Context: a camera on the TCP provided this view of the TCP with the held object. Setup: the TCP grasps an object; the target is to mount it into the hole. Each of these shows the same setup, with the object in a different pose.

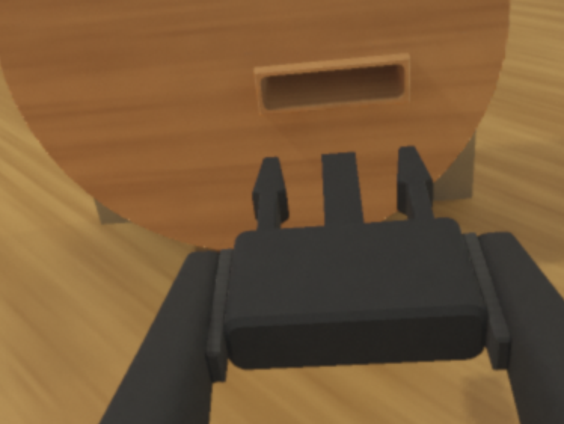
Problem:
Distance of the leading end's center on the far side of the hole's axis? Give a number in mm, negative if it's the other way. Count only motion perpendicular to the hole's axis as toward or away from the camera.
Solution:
0.0
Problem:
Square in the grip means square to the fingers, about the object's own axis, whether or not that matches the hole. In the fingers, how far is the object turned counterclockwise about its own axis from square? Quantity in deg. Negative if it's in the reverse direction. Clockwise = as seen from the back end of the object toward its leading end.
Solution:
0.0
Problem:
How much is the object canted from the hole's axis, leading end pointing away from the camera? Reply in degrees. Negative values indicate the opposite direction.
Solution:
0.0
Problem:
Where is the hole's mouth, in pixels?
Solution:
(332, 87)
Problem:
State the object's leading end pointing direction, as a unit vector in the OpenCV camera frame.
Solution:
[0.05, -0.57, 0.82]

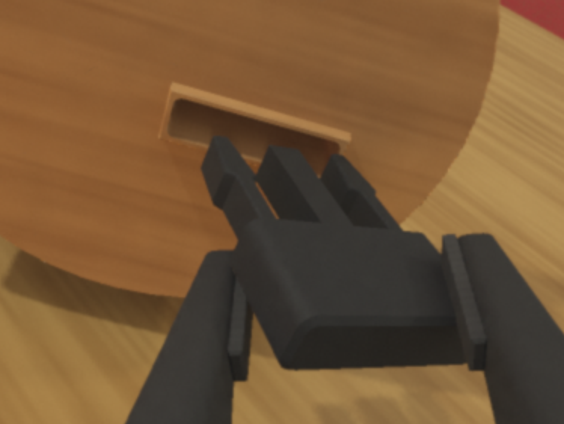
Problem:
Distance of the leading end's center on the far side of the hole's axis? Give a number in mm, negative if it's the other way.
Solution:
1.0
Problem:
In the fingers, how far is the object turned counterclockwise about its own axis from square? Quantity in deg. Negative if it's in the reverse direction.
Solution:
-30.6
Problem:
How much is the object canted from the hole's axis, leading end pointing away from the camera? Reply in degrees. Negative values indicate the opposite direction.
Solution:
-3.7
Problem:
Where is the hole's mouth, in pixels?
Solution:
(253, 139)
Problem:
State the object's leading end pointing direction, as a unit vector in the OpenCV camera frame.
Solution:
[-0.35, -0.61, 0.71]

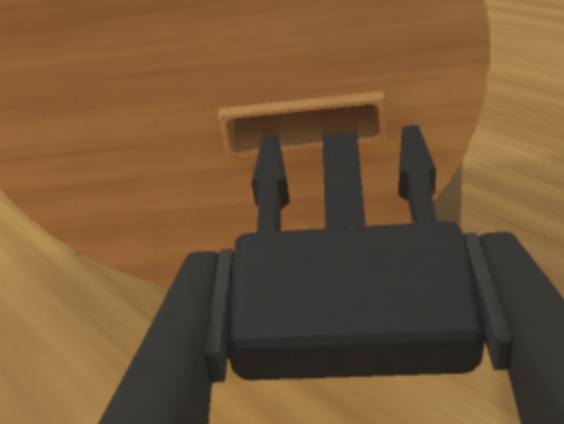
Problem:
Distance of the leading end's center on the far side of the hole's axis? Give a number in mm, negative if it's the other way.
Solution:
-8.7
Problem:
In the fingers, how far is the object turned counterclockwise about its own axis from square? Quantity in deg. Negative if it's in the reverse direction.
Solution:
0.1
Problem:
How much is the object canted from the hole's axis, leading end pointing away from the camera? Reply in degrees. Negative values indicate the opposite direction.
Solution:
-9.2
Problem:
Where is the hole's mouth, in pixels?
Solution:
(302, 129)
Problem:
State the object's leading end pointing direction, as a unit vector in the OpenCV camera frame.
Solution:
[0.04, -0.71, 0.70]
